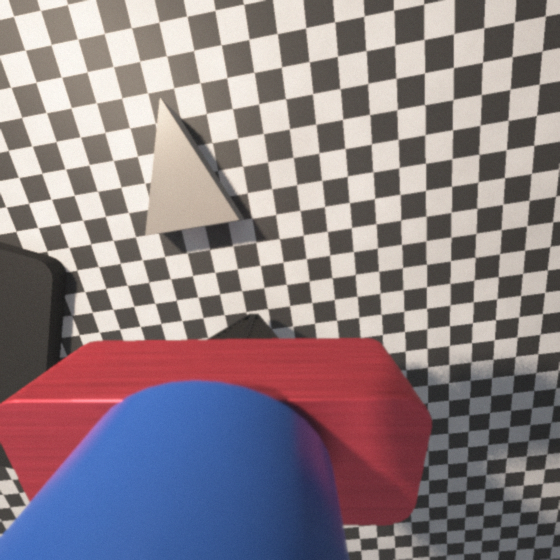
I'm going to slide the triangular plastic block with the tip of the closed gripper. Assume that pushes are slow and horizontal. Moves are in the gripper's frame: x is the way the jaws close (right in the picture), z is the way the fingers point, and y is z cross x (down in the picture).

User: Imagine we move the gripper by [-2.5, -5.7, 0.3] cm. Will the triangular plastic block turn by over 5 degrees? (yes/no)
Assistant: no
